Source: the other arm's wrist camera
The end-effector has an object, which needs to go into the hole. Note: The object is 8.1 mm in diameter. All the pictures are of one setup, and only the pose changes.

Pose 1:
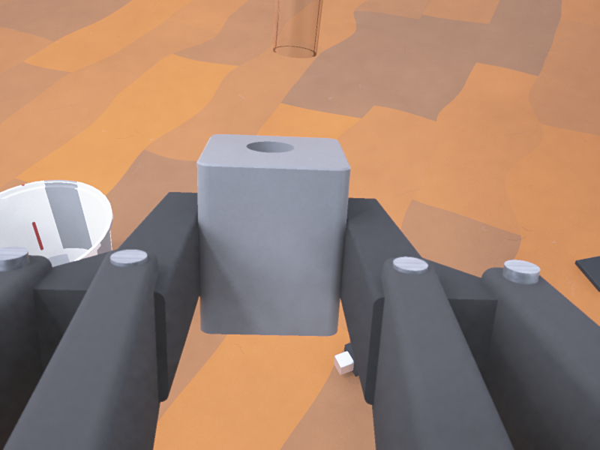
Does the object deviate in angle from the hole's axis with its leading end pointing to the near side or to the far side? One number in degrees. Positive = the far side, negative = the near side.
10
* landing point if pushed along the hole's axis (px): x=290, y=147
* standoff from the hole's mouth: 17.7 mm

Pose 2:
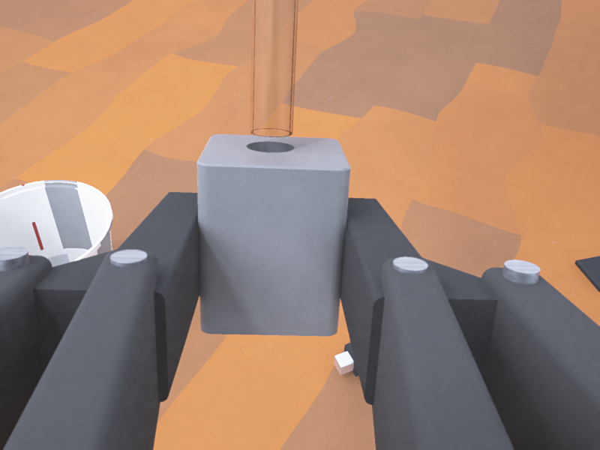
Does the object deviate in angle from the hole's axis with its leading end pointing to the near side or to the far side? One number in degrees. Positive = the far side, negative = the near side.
0
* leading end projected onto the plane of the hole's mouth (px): x=271, y=147
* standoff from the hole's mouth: 2.9 mm

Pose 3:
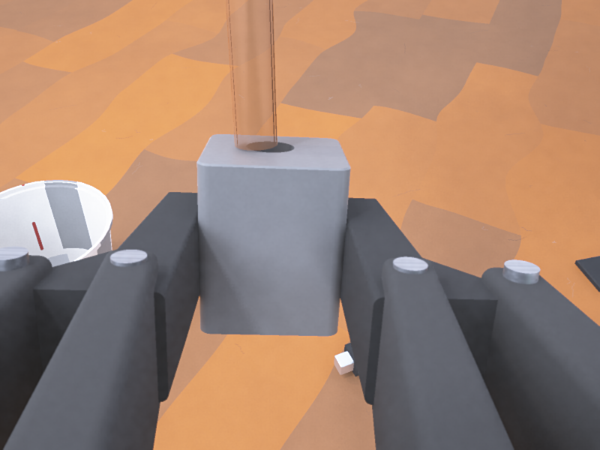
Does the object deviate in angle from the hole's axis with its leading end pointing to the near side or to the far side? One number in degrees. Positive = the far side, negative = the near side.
4
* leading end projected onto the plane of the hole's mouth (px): x=256, y=147
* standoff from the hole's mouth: 0.7 mm

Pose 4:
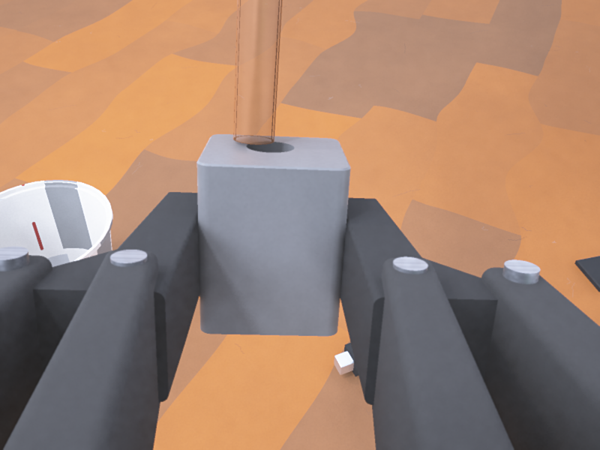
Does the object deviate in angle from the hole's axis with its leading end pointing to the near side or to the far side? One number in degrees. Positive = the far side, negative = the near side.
0
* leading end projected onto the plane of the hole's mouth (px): x=253, y=143
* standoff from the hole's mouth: 0.7 mm

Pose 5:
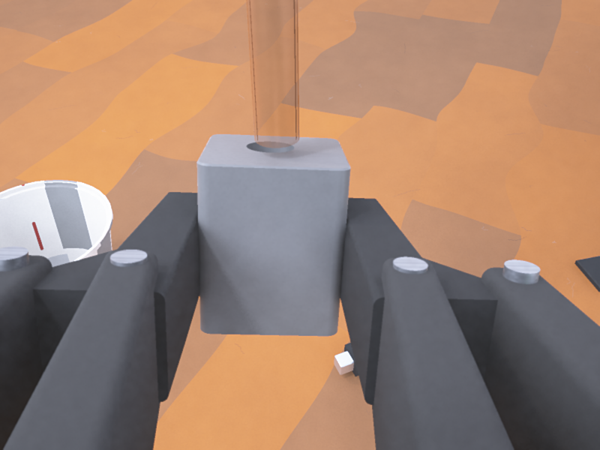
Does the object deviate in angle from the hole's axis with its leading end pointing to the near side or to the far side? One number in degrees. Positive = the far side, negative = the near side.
13
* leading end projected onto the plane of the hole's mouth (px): x=276, y=154
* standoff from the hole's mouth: 3.1 mm
